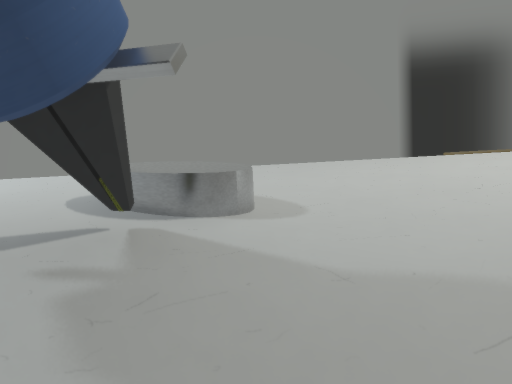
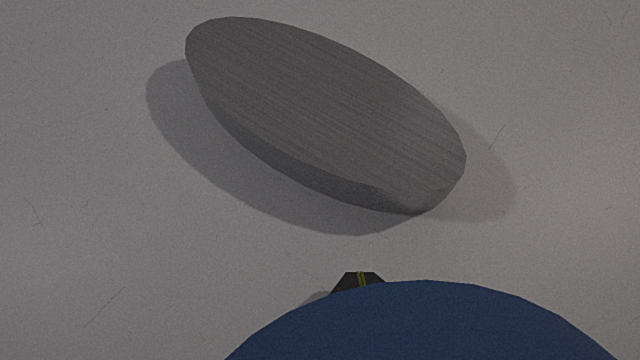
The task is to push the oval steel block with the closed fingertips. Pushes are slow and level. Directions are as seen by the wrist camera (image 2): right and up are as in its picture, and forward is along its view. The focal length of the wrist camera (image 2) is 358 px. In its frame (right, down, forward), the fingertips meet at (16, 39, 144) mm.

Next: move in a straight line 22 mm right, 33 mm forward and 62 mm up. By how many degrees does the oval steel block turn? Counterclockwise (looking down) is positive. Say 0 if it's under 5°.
23
